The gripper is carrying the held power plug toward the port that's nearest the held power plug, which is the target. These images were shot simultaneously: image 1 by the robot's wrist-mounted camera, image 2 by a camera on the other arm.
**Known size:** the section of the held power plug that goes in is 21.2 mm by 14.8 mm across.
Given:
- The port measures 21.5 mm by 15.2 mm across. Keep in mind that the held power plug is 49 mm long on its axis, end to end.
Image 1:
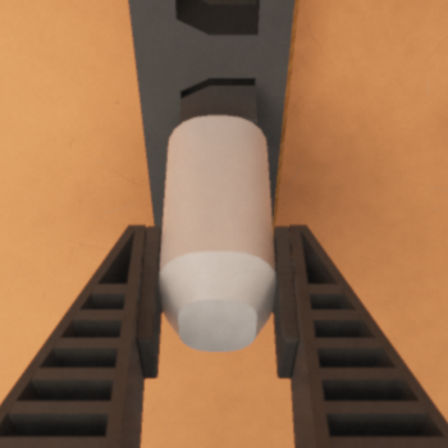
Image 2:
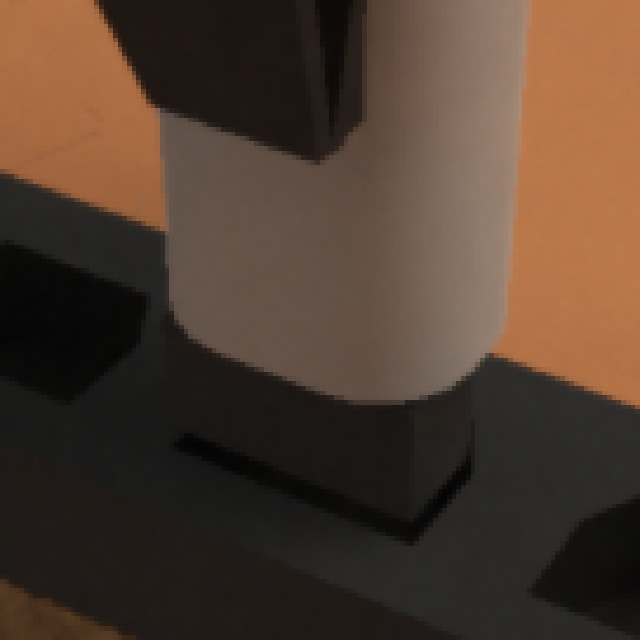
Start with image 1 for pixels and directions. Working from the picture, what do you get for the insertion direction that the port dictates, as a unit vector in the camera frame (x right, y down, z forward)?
[0.00, -0.78, 0.62]

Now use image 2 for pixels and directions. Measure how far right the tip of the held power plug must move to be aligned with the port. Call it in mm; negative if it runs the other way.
0.1

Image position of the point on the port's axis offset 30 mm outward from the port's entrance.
(342, 106)

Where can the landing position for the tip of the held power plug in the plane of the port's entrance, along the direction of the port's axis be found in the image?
(339, 439)

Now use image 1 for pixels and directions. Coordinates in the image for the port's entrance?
(217, 120)

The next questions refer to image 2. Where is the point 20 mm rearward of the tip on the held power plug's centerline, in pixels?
(340, 206)

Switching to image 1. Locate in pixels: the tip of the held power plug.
(217, 126)

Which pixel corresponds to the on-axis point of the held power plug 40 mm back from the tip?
(217, 280)

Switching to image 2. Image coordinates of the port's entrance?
(341, 439)

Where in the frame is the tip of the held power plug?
(339, 421)

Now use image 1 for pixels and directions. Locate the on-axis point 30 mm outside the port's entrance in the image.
(217, 227)

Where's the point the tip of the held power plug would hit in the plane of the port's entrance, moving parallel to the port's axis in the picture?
(217, 121)

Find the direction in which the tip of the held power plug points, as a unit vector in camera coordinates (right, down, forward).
[0.00, -0.78, 0.62]
